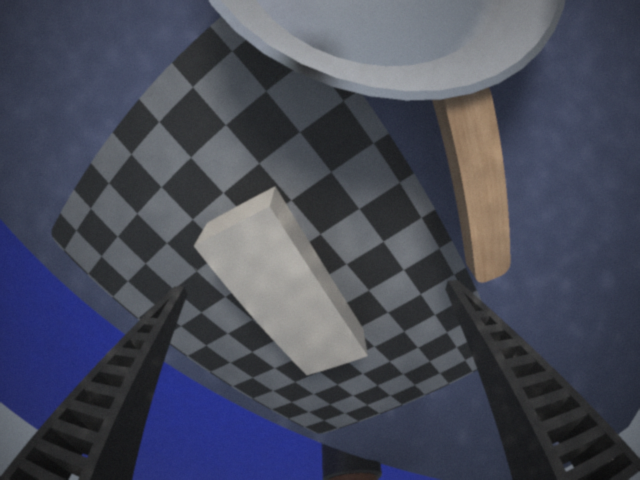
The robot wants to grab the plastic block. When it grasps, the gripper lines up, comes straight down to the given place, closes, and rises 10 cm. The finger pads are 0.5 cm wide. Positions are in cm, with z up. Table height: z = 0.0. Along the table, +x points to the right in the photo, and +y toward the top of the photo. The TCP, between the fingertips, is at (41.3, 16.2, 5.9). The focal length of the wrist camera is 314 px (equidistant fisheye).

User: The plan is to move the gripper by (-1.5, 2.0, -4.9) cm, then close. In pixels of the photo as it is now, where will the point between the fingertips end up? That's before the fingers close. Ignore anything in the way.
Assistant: (285, 195)

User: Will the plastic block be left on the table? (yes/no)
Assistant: yes
